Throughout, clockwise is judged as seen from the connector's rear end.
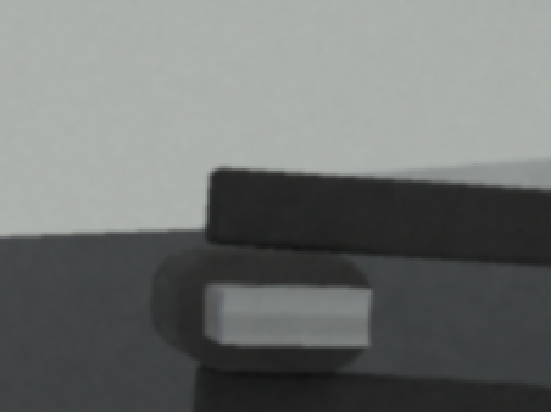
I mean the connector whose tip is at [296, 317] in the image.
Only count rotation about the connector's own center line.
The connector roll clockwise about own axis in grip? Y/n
yes
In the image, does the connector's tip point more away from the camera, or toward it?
toward
